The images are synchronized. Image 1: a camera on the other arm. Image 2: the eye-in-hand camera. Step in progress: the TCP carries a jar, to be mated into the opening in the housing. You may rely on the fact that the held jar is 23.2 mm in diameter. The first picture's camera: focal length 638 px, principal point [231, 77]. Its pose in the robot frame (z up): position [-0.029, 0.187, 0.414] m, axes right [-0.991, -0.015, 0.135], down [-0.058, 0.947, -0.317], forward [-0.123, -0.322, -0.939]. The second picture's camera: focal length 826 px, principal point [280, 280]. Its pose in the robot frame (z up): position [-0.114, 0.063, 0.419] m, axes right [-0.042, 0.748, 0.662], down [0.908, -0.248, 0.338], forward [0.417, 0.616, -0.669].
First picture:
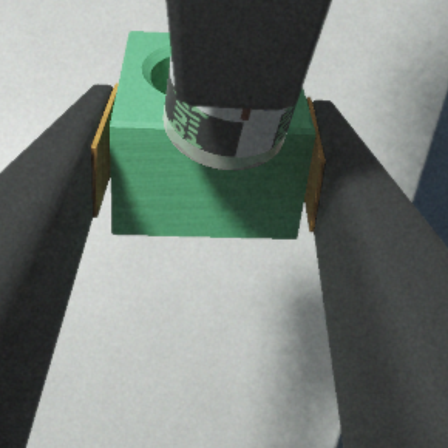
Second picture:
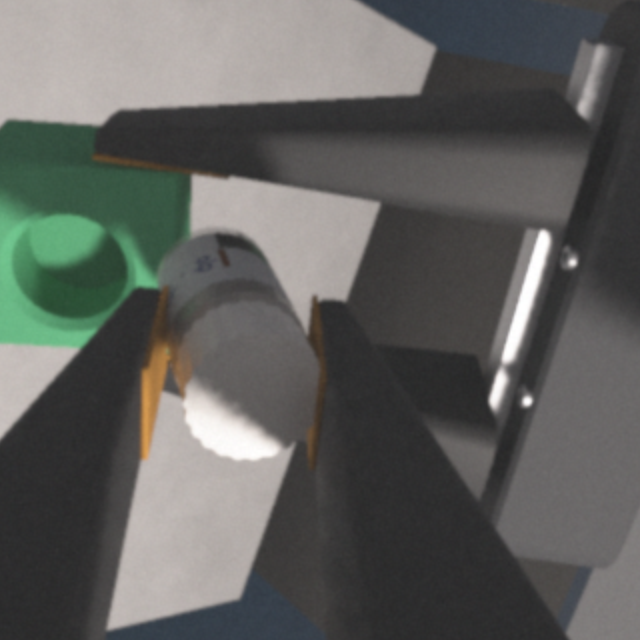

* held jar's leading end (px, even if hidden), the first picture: [223, 129]
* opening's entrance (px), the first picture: [203, 69]
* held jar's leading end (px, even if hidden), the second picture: [212, 277]
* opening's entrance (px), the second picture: [68, 272]
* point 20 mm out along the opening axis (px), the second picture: [45, 319]
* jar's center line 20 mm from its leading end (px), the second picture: [227, 318]
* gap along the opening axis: 4.6 mm
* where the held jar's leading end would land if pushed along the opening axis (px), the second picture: [214, 267]
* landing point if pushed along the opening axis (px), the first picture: [221, 149]
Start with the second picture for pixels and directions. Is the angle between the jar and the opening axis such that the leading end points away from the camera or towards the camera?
away
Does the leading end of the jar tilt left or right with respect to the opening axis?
left
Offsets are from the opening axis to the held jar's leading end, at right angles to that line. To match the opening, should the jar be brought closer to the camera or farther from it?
Farther
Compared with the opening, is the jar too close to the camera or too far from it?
Too close
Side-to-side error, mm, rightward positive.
28.6 mm
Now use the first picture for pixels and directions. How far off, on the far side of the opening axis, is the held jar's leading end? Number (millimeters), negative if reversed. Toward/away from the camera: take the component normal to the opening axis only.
-30.4
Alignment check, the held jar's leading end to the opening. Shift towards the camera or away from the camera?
away
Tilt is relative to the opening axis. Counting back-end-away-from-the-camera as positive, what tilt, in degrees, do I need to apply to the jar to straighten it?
11 degrees
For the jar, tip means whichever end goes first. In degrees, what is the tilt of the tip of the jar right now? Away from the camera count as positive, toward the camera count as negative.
+11°
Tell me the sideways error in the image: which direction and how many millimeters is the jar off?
Right, 5.2 mm
